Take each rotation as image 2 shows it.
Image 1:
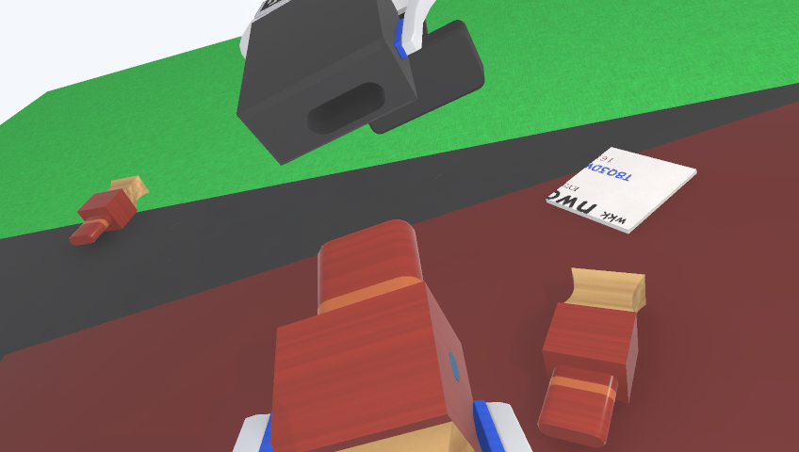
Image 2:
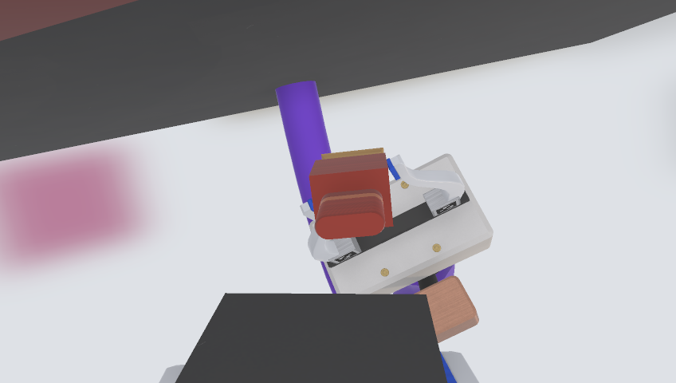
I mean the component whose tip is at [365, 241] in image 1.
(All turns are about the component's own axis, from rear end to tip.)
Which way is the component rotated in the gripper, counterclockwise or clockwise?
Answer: clockwise
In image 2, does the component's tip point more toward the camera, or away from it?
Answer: toward
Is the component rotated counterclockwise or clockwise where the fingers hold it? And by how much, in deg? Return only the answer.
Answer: clockwise, 22°
